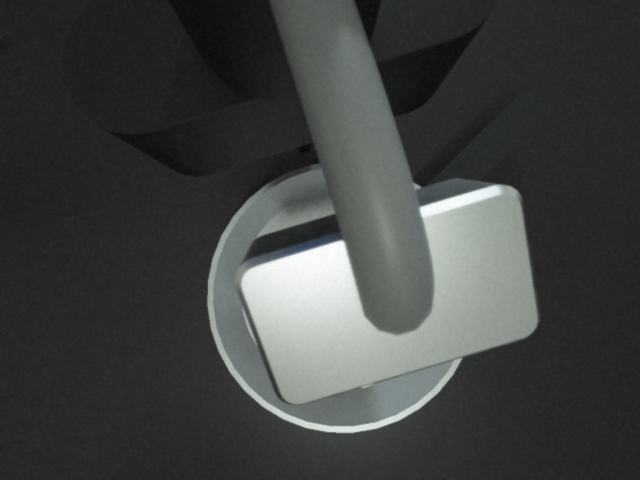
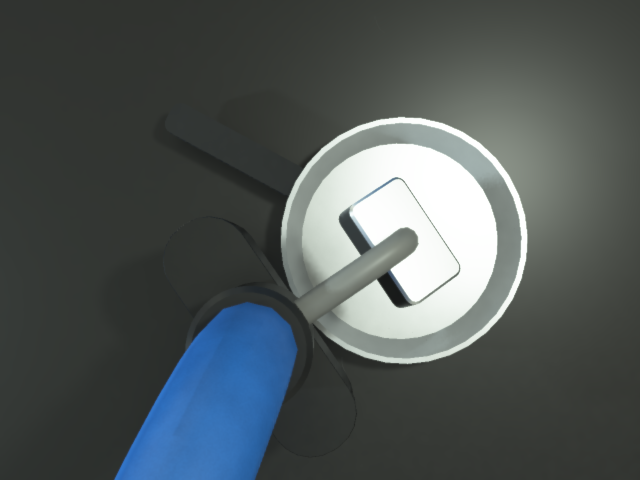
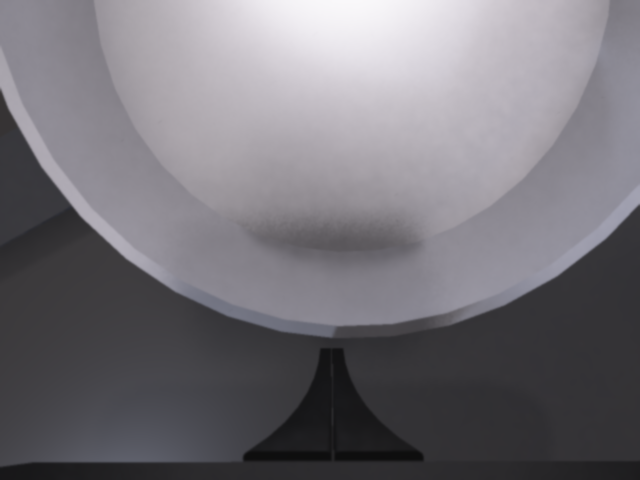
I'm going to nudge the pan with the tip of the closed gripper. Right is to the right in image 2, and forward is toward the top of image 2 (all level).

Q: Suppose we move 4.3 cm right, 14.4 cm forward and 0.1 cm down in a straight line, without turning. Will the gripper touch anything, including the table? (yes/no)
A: yes
